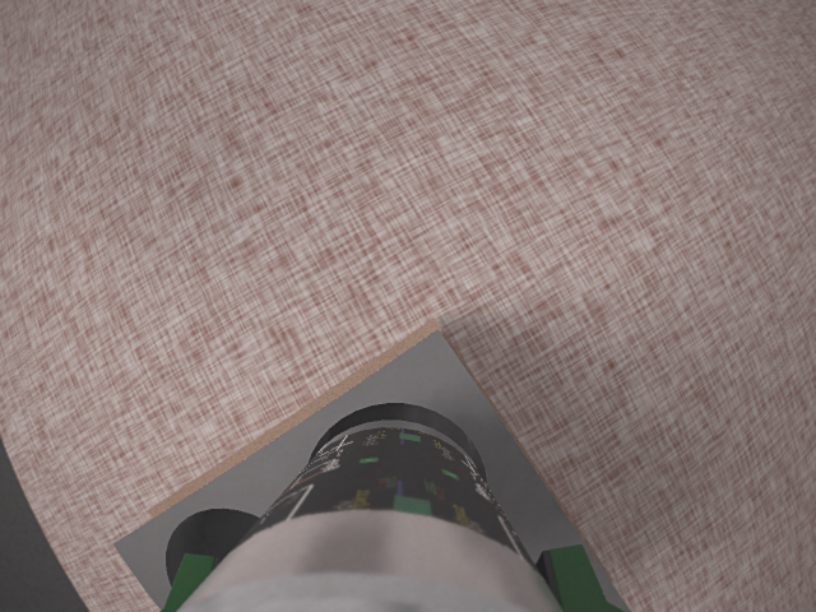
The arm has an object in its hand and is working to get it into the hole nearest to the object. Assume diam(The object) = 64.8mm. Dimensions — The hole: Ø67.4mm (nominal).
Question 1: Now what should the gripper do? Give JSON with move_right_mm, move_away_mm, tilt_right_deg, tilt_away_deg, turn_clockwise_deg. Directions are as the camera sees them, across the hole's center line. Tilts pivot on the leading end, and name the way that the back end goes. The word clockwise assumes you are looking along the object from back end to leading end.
{"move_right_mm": 0.6, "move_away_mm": -3.0, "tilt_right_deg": 0, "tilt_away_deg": 0, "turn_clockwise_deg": 0}
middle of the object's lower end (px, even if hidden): (392, 509)
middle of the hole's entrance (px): (395, 492)
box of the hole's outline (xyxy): [304, 403, 486, 572]
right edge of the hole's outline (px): (486, 498)
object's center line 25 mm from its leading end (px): (389, 538)
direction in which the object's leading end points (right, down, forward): [0.00, 0.09, 1.00]
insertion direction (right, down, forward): [0.00, 0.09, 1.00]
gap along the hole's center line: 10 mm
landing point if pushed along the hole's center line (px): (393, 500)
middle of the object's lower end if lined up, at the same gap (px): (394, 502)
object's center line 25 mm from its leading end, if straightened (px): (389, 538)
